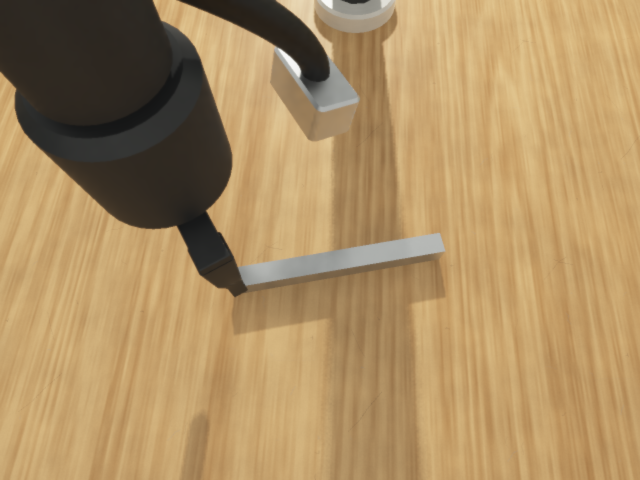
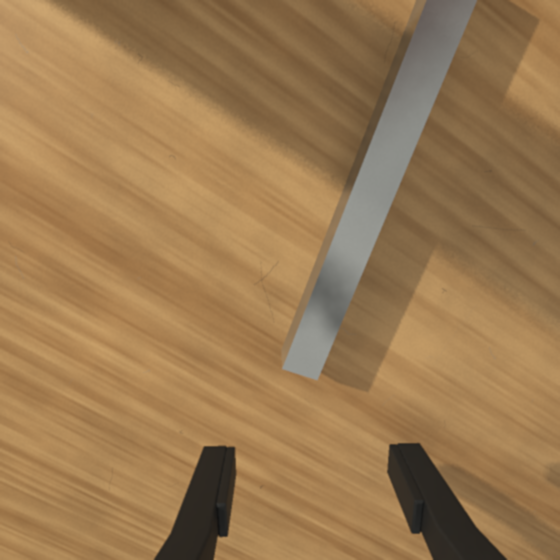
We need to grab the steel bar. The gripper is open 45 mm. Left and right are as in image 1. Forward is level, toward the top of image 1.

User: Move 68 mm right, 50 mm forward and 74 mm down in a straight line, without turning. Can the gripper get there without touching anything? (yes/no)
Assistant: no
